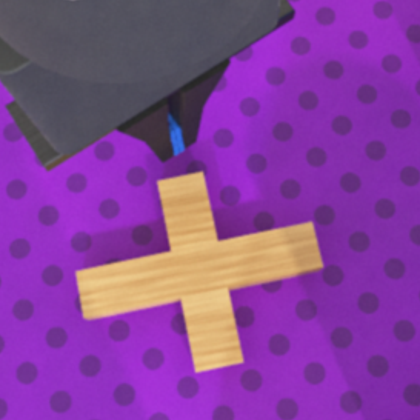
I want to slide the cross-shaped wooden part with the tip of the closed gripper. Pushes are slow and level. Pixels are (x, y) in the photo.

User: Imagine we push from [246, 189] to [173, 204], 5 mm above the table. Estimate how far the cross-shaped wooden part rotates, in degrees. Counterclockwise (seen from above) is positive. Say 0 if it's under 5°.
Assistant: 27
